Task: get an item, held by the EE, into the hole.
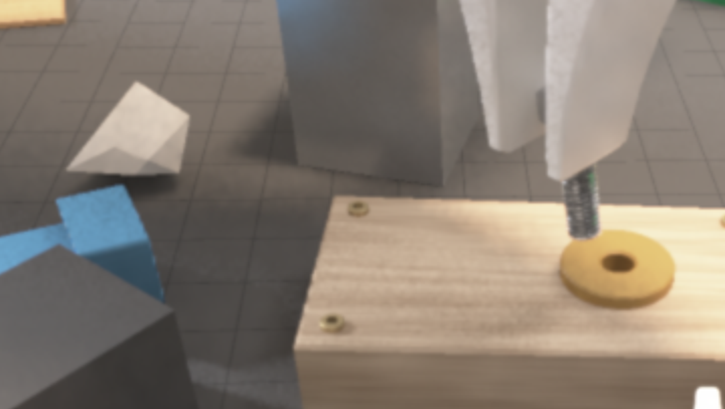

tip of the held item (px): (584, 232)
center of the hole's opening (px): (618, 261)
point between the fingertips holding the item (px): (558, 148)
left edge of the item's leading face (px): (567, 233)
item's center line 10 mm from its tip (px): (579, 179)
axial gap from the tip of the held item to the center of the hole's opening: 10.7 mm
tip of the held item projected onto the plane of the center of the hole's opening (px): (580, 282)
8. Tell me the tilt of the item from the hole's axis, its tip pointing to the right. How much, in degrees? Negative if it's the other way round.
+9
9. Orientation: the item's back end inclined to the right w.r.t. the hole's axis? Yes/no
no
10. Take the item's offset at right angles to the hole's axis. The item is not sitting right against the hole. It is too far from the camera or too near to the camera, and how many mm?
Too near to the camera, by 7.3 mm.
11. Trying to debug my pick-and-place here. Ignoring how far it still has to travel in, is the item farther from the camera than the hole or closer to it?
Closer
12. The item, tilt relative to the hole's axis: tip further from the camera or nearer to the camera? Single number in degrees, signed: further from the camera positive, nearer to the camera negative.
-6
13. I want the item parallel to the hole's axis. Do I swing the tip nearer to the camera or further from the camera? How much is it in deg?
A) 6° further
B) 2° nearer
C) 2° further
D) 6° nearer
A
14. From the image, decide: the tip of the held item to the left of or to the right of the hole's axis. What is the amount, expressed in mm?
left, 6.3 mm
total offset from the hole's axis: 9.7 mm
